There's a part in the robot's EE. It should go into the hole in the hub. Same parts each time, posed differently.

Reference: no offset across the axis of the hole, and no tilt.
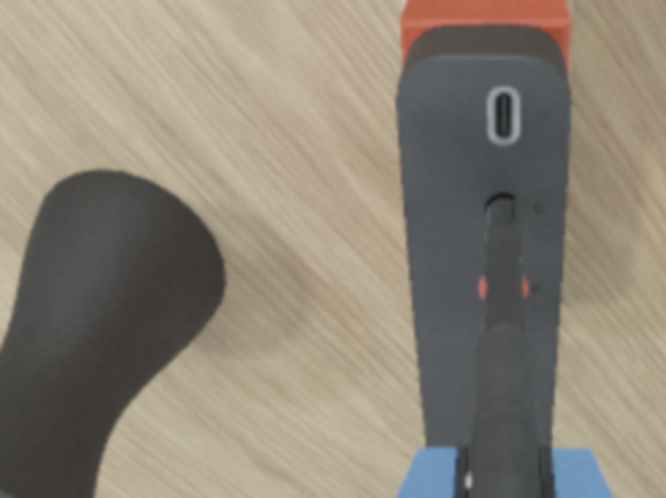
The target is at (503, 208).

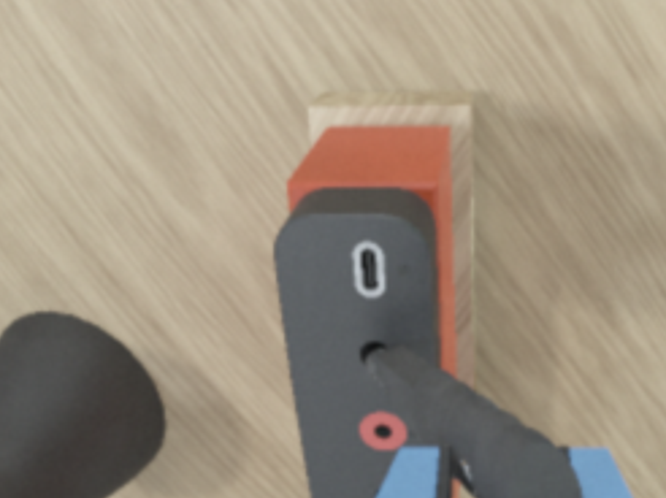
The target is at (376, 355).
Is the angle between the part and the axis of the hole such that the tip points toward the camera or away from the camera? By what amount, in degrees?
25° away
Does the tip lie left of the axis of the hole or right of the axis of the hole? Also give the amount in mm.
1.2 mm right
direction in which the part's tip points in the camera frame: [-0.38, -0.01, 0.93]

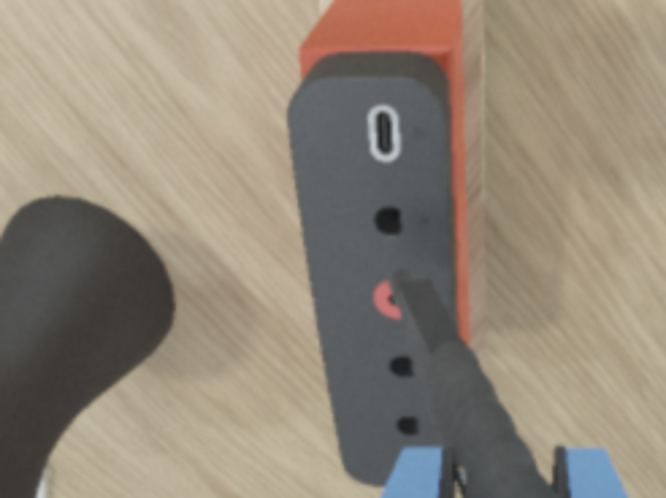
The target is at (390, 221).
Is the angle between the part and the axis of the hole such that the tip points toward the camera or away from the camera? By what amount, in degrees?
14° away
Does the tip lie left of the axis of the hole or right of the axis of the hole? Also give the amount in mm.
4.6 mm right
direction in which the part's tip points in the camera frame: [-0.29, -0.30, 0.91]

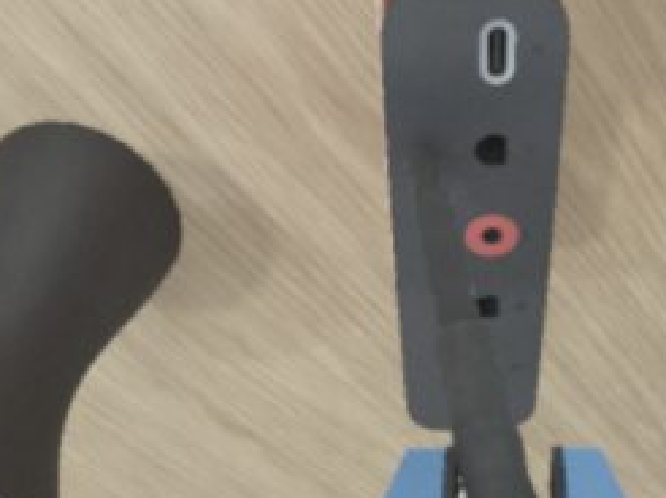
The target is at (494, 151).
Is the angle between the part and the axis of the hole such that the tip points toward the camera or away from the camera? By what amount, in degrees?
9° toward
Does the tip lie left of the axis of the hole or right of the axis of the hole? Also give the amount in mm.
11.8 mm left
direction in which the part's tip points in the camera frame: [-0.21, -0.71, 0.67]

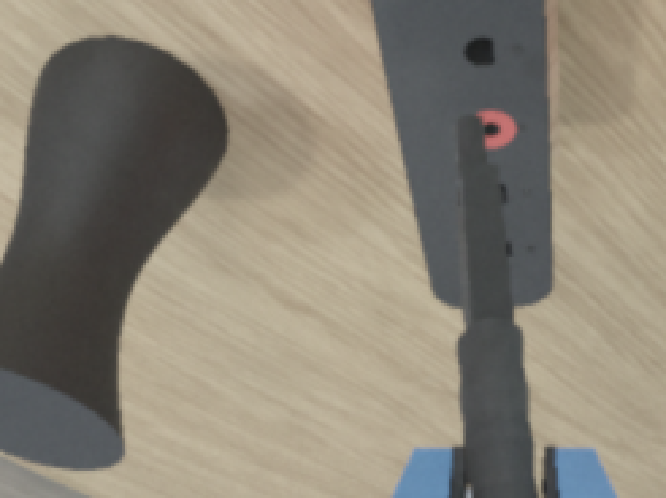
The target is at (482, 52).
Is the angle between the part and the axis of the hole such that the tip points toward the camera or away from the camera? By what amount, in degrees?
7° toward
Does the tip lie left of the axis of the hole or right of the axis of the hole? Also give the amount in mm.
1.8 mm left
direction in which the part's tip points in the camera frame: [-0.08, -0.81, 0.58]

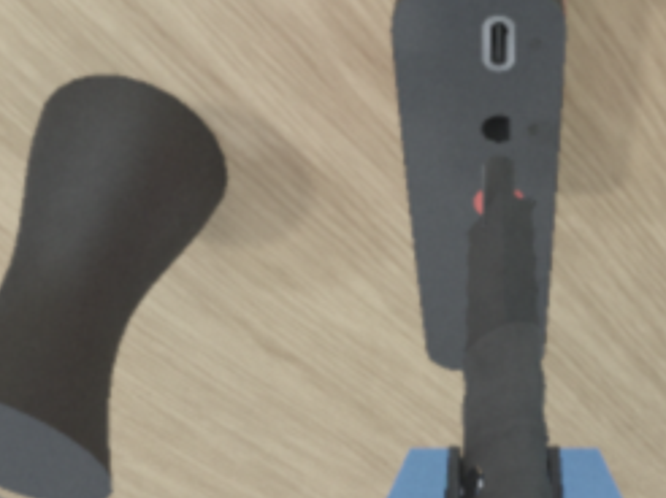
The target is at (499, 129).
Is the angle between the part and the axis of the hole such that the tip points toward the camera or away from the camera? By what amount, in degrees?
0°
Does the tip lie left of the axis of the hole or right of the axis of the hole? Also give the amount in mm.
0.0 mm
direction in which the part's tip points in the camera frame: [-0.01, -0.69, 0.72]

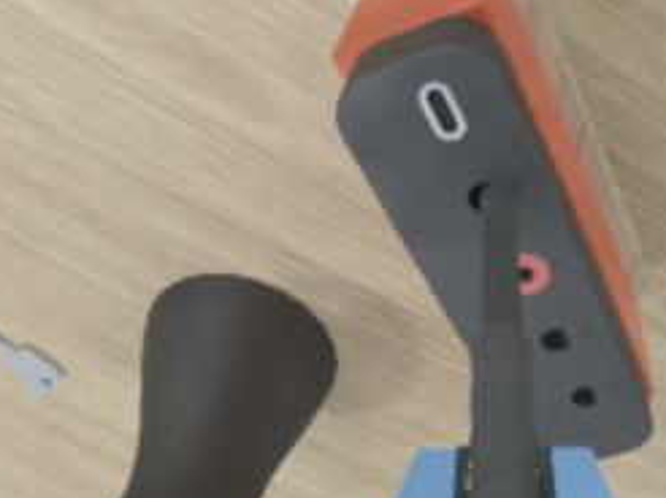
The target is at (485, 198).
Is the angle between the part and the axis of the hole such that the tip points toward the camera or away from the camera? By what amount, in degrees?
4° toward
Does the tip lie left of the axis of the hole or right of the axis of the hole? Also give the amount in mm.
2.3 mm right
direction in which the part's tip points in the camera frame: [-0.01, -0.60, 0.80]

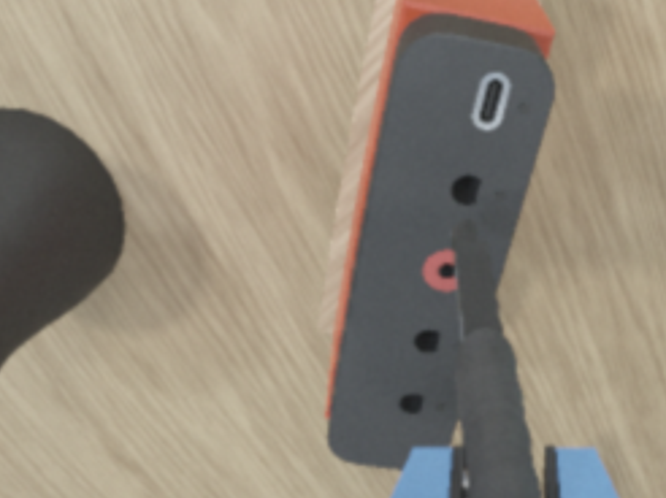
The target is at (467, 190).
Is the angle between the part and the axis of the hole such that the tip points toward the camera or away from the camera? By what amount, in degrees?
0°
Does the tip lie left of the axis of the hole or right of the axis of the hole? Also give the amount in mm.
1.2 mm left
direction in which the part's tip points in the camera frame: [-0.10, -0.47, 0.87]
